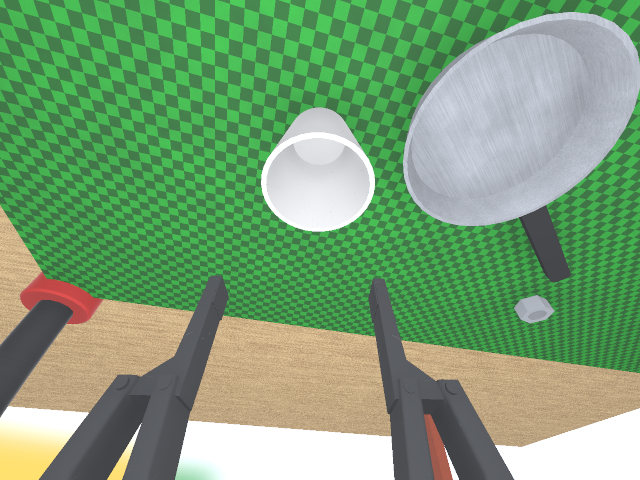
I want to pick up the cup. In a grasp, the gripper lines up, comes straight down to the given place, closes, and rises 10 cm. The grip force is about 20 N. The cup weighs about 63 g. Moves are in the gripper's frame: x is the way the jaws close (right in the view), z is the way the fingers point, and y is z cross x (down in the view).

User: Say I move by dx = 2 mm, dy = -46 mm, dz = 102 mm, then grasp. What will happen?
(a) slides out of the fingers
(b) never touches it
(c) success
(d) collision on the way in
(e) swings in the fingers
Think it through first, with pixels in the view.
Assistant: Open fingertips: (253, 121) and (363, 123)
Their height above the table: 63 mm
Way in: clear.
The fingers overlap it by 23 mm from their tips.
They meet a corner or a slope.
That's too steep for friction to hold.
Answer: a

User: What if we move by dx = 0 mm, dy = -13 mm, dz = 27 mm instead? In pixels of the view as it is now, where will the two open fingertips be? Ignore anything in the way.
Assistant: (233, 233) and (367, 235)

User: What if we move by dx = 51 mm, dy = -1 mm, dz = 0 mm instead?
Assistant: (324, 286) and (469, 288)
